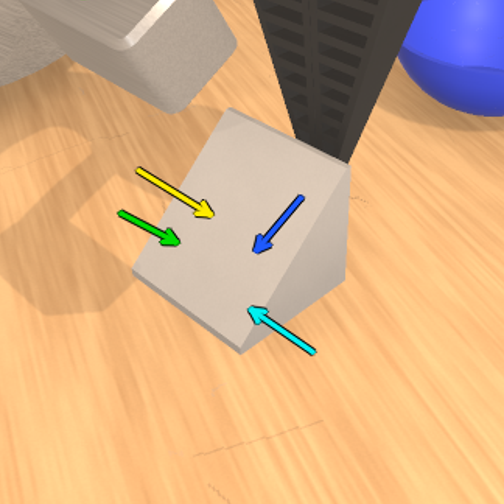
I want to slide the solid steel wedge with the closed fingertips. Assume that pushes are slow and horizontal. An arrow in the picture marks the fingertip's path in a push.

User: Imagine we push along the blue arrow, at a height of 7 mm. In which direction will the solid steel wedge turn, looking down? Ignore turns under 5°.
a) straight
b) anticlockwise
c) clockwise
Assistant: a
